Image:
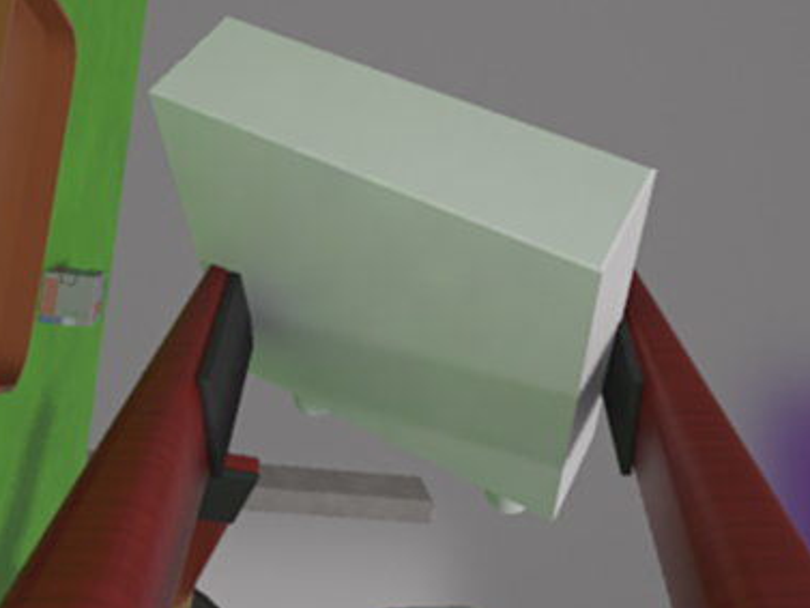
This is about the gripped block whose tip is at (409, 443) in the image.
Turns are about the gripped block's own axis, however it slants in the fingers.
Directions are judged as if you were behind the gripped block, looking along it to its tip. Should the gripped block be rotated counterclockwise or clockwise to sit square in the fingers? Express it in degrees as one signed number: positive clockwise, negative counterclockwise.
-29
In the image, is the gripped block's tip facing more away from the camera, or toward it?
Away
